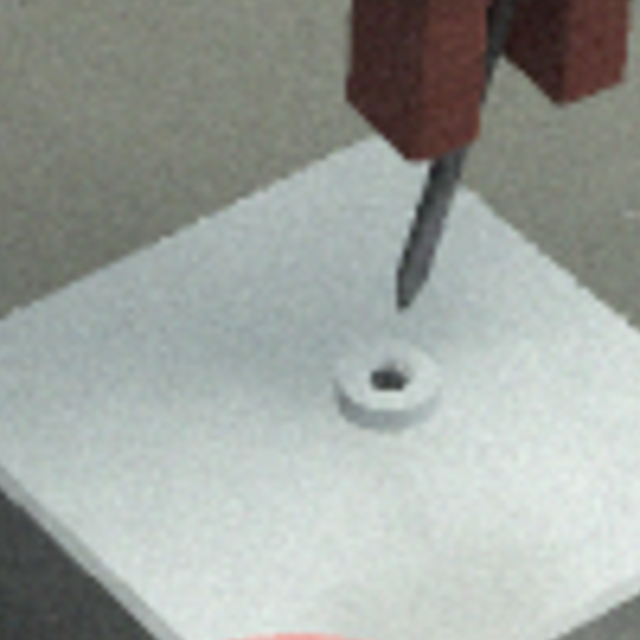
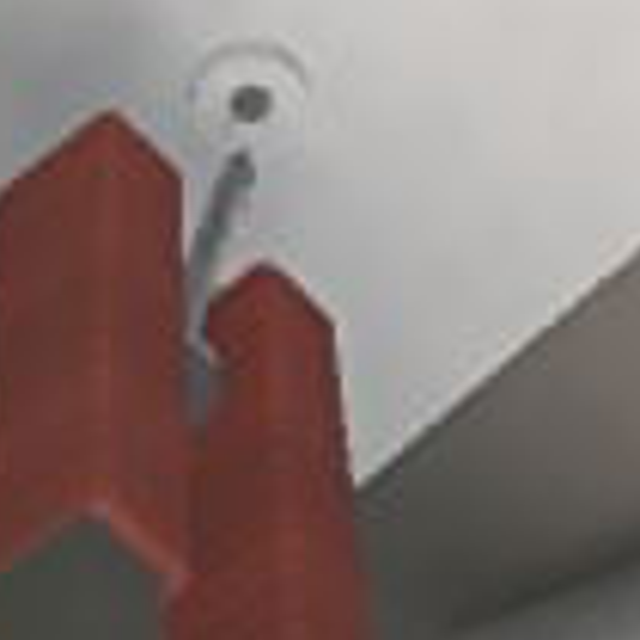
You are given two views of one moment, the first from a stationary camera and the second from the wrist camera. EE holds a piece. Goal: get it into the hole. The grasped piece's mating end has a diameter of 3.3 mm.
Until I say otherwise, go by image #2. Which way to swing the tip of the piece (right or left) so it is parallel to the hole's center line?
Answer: Left
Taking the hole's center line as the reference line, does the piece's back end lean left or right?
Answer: Left
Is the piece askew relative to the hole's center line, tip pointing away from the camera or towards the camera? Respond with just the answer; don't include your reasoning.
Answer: Away
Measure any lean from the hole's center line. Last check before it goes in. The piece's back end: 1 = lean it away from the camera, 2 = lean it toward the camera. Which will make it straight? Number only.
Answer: 1
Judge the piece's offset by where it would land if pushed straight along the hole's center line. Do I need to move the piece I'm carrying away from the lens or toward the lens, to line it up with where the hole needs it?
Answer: I need to move it away from the lens.
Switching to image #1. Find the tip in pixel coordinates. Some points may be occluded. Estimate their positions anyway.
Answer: x=400, y=312
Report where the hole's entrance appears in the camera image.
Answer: x=387, y=374
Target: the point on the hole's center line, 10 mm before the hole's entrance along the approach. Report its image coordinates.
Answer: x=391, y=303
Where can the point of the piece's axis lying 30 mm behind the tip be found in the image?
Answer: x=477, y=70
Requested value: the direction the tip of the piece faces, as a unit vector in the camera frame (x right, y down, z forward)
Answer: [-0.17, 0.79, 0.60]
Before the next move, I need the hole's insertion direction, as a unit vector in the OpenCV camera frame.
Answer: [0.05, 0.72, 0.69]
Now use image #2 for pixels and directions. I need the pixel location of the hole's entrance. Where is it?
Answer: x=250, y=109
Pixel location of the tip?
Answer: x=244, y=151
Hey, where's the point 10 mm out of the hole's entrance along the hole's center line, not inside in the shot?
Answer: x=255, y=172
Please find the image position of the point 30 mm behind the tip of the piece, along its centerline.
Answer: x=193, y=305
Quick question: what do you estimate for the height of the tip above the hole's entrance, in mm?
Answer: 8.1 mm
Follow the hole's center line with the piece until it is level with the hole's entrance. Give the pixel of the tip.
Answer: x=241, y=100
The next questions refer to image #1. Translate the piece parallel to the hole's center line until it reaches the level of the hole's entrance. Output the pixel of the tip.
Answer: x=397, y=370
